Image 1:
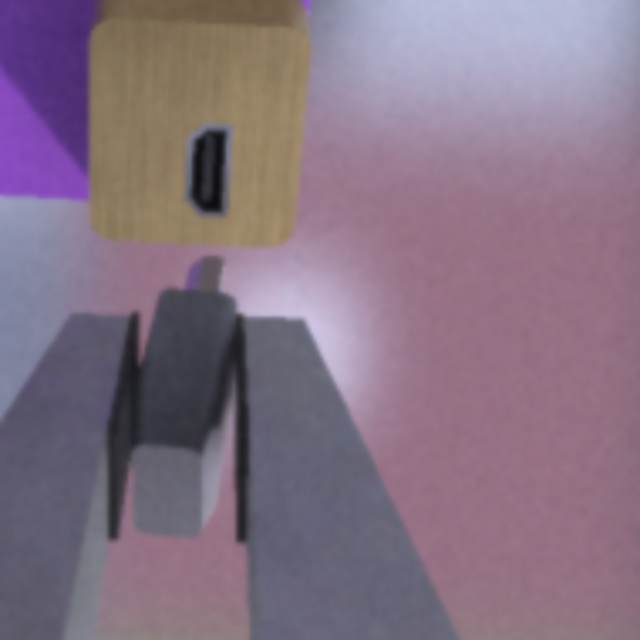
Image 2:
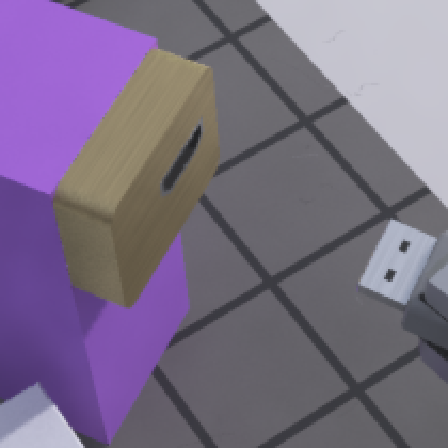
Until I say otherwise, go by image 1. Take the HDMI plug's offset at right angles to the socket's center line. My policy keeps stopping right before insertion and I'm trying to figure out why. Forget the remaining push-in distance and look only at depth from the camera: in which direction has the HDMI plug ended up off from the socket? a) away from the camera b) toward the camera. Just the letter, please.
b
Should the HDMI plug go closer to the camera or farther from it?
Farther
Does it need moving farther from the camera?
Yes.
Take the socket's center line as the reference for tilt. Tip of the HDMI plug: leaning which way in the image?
Right
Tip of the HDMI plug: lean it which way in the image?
Left
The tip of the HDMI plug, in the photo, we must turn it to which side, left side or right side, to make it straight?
left
